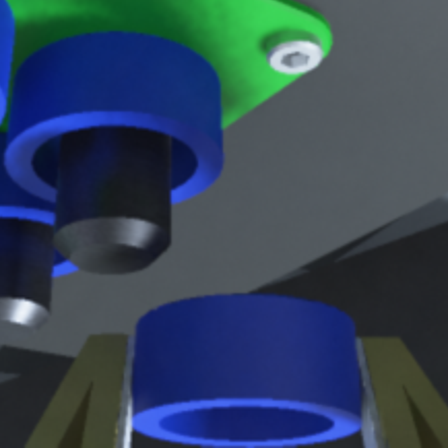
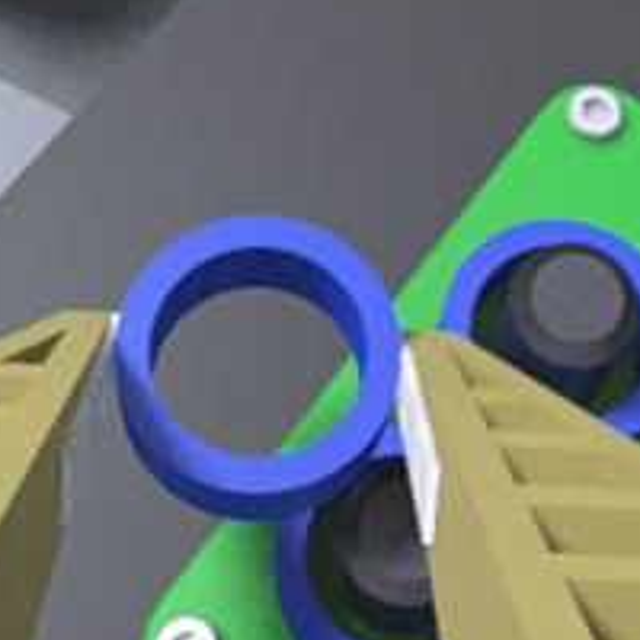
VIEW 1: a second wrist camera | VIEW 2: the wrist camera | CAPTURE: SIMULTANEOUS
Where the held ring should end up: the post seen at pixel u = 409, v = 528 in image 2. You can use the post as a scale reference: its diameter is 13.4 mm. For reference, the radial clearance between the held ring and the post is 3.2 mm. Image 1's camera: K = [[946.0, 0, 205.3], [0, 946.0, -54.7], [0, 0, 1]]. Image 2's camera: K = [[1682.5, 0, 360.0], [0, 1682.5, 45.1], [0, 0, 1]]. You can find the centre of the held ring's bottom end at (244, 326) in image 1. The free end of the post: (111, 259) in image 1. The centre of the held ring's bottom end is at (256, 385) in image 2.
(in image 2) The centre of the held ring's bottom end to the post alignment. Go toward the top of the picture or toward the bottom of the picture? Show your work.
Leading end at (256, 385), post at (409, 528)
Gap along the axis ≈ 3.9 mm
Pushed straight on, it lands at (257, 396)
Its miss has a component of 130.8 px toward the top of the picture
Scale that way ≈ 10.43 px/mm
Offset = 130.8 / 10.43 = 12.5 mm
So: Down

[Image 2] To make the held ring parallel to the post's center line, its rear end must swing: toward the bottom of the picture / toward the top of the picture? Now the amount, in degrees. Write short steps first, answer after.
Leading end at (256, 385)
10 mm back along its center line: (258, 350)
If it were straight, that would be at (253, 354)
The difference has a component of 3.9 px toward the top of the picture
At about 10.77 px/mm, that's 3.9 / 10.77 = 0.4 mm
Its rear end leans asin(0.4 / 10) = 2° that way, so its leading end points toward the bottom of the picture
So: 2° down

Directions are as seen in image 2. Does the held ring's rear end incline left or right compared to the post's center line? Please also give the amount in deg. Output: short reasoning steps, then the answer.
Leading end at (256, 385)
10 mm back along its center line: (258, 350)
If it were straight, that would be at (253, 354)
The difference has a component of 4.4 px right
At about 11.09 px/mm, that's 4.4 / 11.09 = 0.4 mm
Its rear end leans asin(0.4 / 10) = 2° that way, so its leading end points left
So: 2° right

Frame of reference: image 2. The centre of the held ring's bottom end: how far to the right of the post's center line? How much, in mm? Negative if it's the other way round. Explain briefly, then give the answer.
Leading end at (256, 385), post at (409, 528)
Gap along the axis ≈ 3.9 mm
Pushed straight on, it lands at (257, 396)
Its miss has a component of 153.7 px left
Scale that way ≈ 10.41 px/mm
Offset = 153.7 / 10.41 = 14.8 mm
So: -14.8
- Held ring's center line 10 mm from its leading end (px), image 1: (246, 418)
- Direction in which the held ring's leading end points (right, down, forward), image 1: [0.01, -0.80, 0.61]
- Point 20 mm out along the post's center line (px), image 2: (424, 480)
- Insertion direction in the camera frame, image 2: [-0.03, 0.46, 0.89]
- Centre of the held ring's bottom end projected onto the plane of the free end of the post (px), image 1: (243, 293)

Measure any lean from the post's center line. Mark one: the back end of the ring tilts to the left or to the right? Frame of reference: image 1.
left
